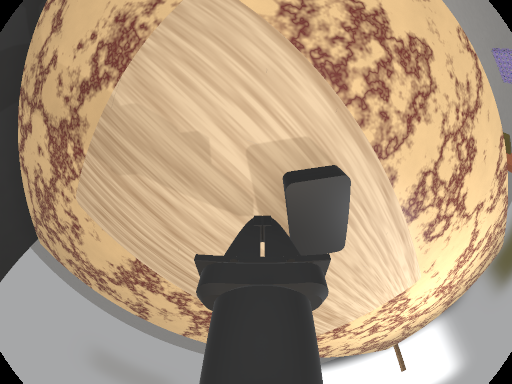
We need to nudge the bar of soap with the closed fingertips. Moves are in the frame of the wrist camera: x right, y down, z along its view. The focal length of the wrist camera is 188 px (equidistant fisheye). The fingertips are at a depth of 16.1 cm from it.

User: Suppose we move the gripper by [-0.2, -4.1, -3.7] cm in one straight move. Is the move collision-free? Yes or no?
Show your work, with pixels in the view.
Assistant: Path of the gripper's tip: [262, 223] to [261, 171]
Height above the table: 1.2 cm to 2.6 cm
Nothing is in the way.
Answer: Yes

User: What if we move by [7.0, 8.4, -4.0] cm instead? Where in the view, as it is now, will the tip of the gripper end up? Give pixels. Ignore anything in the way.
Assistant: [343, 321]

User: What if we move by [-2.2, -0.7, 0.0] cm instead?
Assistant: [237, 215]

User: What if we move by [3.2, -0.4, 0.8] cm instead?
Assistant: [296, 217]
